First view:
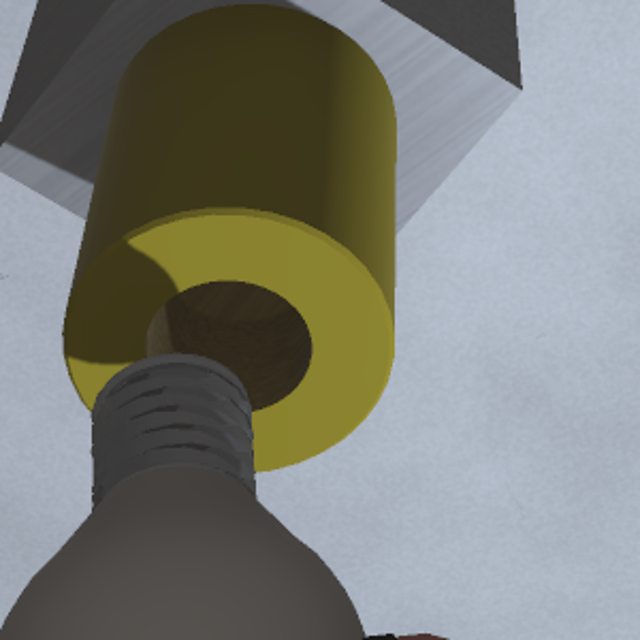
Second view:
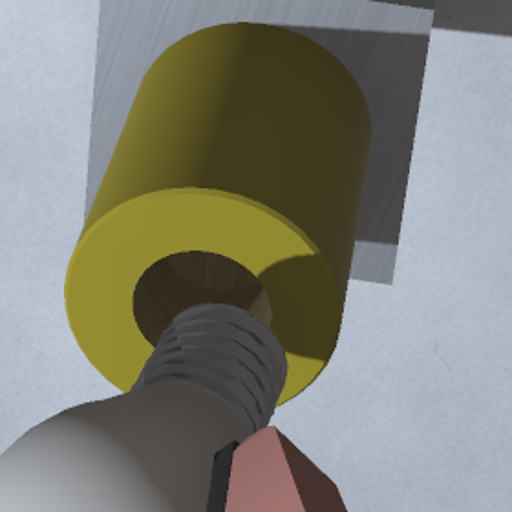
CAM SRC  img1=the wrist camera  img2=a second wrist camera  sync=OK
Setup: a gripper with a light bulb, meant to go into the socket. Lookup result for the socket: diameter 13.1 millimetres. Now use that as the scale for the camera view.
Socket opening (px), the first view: (229, 348)
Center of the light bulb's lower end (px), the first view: (172, 408)
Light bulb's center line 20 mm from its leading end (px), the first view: (178, 618)
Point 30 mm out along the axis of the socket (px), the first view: (196, 631)
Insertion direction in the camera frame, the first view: [-0.05, -0.43, 0.90]
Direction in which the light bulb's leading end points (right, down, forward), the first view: [-0.16, -0.51, 0.85]
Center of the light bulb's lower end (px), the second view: (225, 356)
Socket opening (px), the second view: (201, 309)
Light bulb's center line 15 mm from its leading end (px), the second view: (171, 467)
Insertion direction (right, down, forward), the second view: [0.06, -0.39, 0.92]
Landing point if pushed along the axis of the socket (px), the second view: (239, 301)
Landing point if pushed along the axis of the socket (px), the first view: (181, 341)
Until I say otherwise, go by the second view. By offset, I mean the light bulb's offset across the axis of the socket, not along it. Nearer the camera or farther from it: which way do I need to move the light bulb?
Farther from it.
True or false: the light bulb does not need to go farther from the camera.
False
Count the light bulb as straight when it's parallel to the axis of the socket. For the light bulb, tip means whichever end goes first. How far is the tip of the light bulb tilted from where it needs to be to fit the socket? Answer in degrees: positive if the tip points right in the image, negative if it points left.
+8.0°
